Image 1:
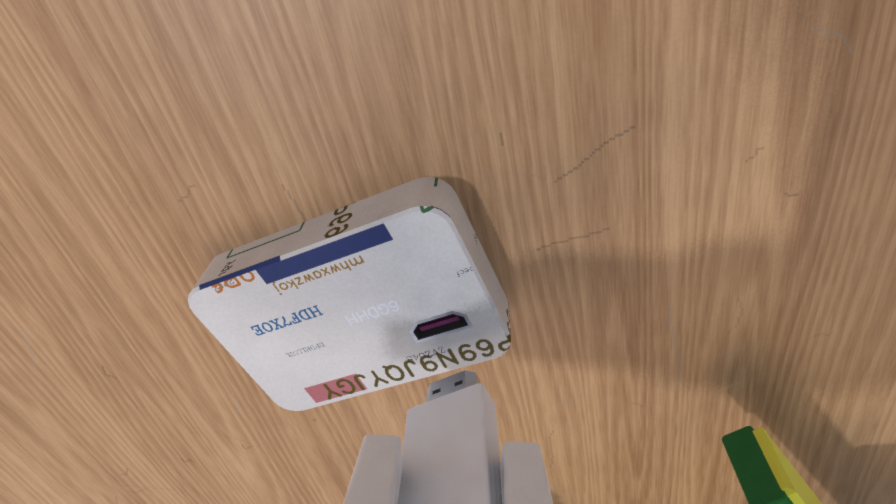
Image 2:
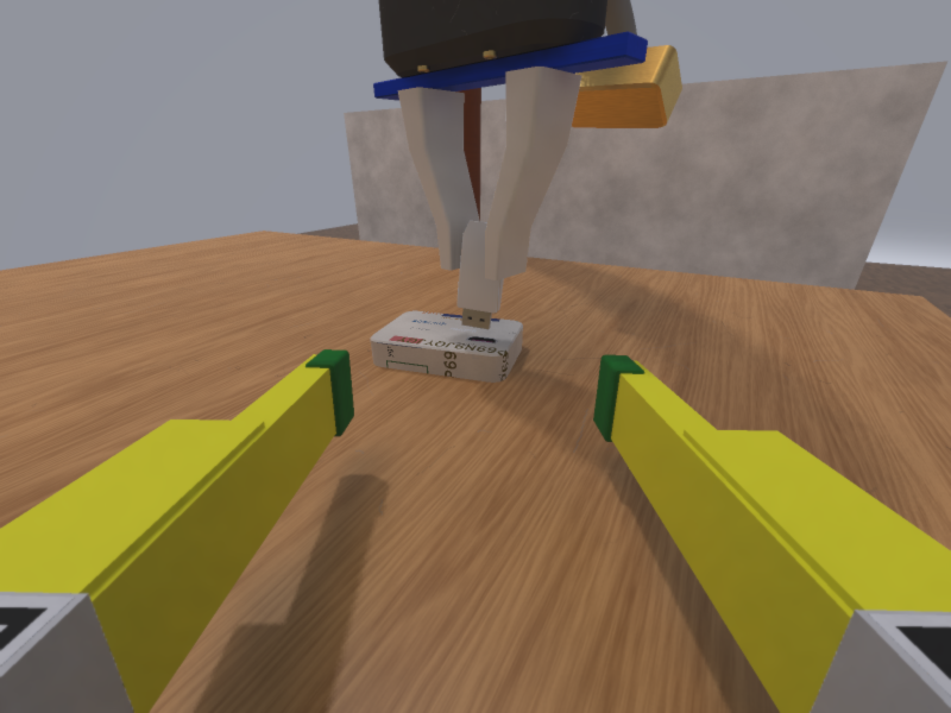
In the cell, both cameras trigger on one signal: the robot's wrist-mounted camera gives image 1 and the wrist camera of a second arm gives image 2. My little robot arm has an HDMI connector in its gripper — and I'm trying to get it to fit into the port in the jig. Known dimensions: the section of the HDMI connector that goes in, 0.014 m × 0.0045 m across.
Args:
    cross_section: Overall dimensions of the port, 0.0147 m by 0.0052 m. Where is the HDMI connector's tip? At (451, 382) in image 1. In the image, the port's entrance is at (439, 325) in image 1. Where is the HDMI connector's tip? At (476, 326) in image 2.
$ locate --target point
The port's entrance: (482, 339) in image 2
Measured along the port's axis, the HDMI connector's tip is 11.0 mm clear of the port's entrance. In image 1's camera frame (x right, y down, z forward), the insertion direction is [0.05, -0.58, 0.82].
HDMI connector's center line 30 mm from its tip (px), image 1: (449, 477)
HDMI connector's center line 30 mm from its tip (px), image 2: (482, 265)
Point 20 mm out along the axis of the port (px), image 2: (482, 303)
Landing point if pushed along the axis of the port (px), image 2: (476, 346)
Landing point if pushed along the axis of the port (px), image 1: (453, 351)

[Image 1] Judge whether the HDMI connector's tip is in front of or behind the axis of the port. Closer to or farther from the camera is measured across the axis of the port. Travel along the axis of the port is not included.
Behind

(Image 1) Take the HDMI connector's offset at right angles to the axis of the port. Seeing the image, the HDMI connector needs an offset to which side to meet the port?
The left

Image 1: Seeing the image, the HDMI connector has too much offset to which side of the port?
The right

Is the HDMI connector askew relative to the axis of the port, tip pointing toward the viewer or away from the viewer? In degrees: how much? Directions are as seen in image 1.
Away, 8 degrees

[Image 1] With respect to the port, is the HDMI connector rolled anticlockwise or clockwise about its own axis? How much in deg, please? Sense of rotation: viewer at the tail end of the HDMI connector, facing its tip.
Anticlockwise, 3 degrees

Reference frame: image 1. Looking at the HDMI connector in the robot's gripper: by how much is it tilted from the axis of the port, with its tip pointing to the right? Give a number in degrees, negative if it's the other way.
-1

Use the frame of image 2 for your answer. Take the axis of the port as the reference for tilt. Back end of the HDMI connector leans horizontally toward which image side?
Right

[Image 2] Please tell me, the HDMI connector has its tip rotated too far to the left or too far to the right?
Too far to the left.
